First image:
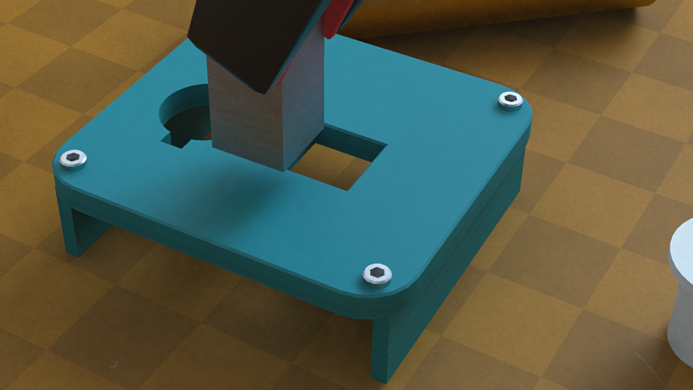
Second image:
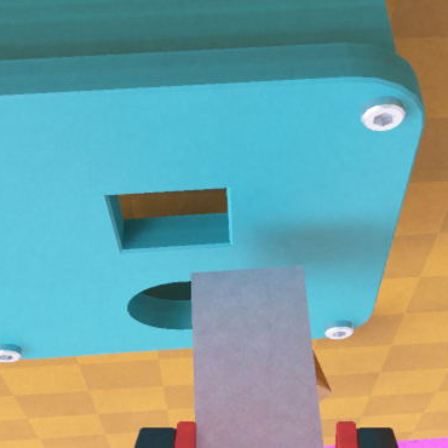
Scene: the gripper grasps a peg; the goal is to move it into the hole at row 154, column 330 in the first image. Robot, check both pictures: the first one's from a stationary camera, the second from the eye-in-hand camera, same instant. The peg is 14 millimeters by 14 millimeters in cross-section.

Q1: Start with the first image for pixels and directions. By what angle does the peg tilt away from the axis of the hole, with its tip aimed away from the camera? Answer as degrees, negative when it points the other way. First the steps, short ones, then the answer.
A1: If it were straight, the peg would be seen about 53° from end-on
It's seen about 53° from end-on
Its back end leans 53 - 53 = 0°
Answer: 0
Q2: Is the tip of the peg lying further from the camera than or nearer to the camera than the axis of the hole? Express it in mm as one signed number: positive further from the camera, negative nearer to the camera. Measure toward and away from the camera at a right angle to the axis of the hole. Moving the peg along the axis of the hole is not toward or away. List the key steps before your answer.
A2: The first image: tip at [268, 137], hole at [330, 154]
The second image: tip at [248, 292], hole at [172, 222]
Let g be the gap along the axis, d the offset away from the first image's camera, and s the offset to the right in the first image
s ≈ -10.9 mm
In the first image it looks 2.8 mm out along the axis: 0.79 g + 0.62 d + 0.02 s = 2.8
In the second image it looks 9.7 mm across the axis (right is positive): -0.82 d - 0.57 s = 9.7
Solving: g = 7.2 mm, d = -4.3 mm
Answer: -4.3
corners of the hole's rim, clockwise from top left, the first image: [315, 121], [385, 144], [347, 189], [274, 163]
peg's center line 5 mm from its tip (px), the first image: [267, 114]
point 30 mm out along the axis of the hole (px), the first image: [331, 10]
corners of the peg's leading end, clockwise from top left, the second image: [190, 272], [303, 265], [299, 310], [198, 318]
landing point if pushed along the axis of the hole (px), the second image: [244, 243]
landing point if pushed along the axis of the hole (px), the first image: [269, 170]
